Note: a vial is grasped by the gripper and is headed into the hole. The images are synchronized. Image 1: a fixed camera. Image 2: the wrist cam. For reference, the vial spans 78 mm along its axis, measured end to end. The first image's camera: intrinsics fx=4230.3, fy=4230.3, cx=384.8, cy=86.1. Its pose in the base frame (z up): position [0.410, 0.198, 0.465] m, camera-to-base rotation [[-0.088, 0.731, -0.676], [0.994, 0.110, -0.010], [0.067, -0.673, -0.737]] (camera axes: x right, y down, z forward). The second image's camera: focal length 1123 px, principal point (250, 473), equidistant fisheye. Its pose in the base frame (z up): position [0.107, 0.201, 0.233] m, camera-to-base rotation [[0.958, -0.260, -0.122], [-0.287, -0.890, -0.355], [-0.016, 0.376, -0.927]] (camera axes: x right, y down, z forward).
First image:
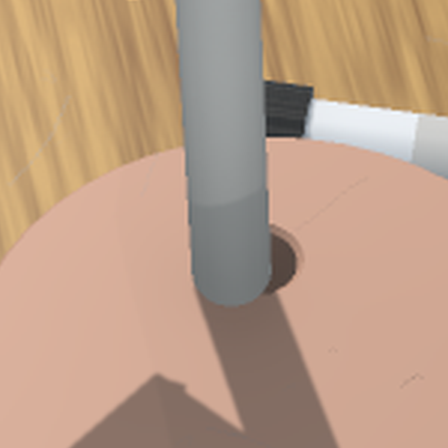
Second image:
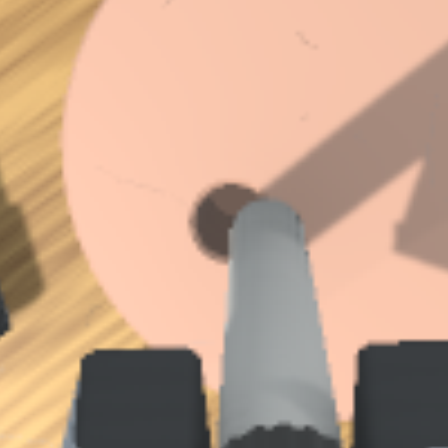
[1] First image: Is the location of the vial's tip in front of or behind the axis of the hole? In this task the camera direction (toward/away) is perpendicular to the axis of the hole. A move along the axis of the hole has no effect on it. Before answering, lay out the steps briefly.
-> Tip at (231, 278), hole at (256, 258)
Gap along the axis ≈ 0.5 mm
Pushed straight in, it lands at (231, 281)
Its miss has a component of 24.8 px toward the viewer
Scale that way ≈ 6.69 px/mm
Offset = 24.8 / 6.69 = 3.7 mm
Answer: in front
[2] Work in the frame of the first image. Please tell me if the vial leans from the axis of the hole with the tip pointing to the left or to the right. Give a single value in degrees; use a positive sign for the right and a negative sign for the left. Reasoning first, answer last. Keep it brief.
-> Tip at (231, 278)
30 mm back along its center line: (222, 99)
If it were straight, that would be at (242, 102)
The difference has a component of 20.2 px to the left
At about 9.17 px/mm, that's 20.2 / 9.17 = 2.2 mm
Its rear end leans asin(2.2 / 30) = 4° that way, so its tip points to the right
Answer: 4
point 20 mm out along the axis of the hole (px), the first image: (264, 142)
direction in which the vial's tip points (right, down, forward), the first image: [0.01, 0.68, 0.73]
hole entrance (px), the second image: (232, 222)
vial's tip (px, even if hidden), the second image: (267, 232)
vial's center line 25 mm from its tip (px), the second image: (270, 289)
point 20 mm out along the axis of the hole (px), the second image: (226, 251)
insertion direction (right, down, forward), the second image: [0.02, -0.38, 0.93]
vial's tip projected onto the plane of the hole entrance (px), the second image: (267, 231)
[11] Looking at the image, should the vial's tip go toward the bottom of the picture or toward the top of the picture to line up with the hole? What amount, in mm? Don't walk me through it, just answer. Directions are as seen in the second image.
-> 1.2 mm up
